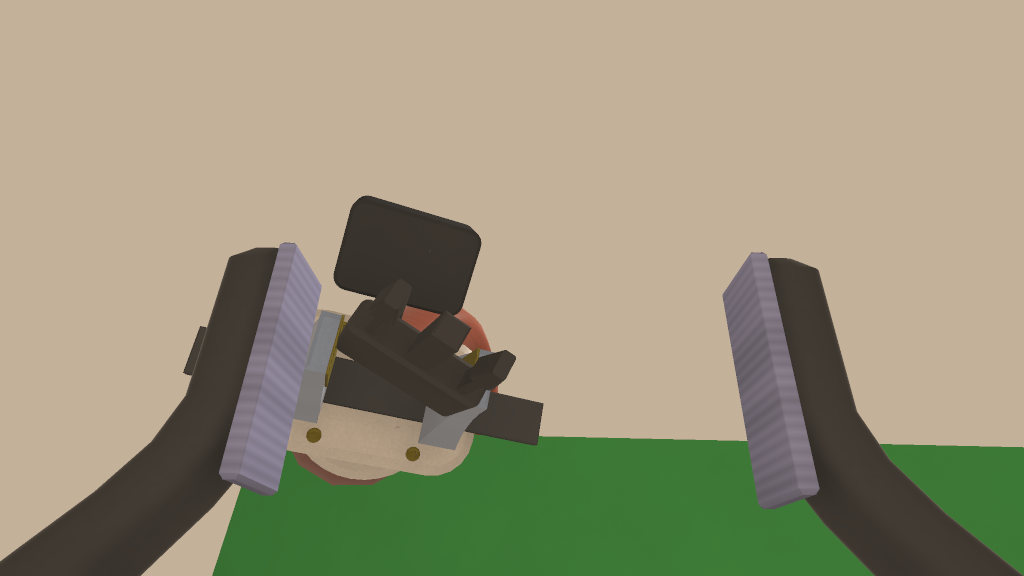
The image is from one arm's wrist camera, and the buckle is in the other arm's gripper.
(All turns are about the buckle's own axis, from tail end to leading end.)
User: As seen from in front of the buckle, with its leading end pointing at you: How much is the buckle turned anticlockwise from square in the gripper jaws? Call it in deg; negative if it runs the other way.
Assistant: -19
